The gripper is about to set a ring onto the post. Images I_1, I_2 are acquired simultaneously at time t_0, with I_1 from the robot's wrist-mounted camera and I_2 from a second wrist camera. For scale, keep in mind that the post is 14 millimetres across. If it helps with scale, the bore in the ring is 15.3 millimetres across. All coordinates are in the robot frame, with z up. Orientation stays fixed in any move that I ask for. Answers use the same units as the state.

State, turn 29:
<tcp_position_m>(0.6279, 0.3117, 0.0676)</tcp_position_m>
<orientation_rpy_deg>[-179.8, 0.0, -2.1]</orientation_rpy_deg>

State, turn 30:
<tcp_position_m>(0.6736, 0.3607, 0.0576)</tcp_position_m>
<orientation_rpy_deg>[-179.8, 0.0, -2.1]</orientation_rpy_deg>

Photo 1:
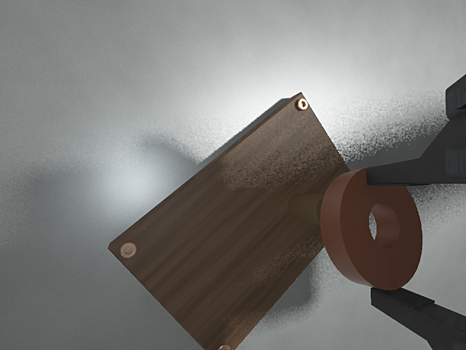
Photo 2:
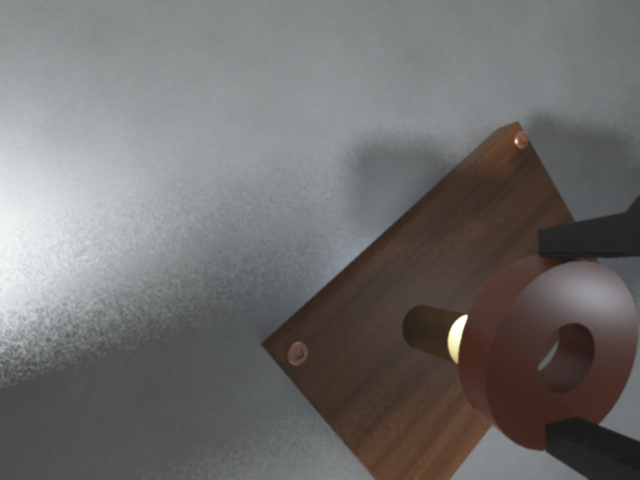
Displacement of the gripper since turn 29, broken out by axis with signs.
(0.0457, 0.0490, -0.0100)
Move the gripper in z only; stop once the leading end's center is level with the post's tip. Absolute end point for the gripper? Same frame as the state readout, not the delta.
(0.6736, 0.3607, 0.0388)
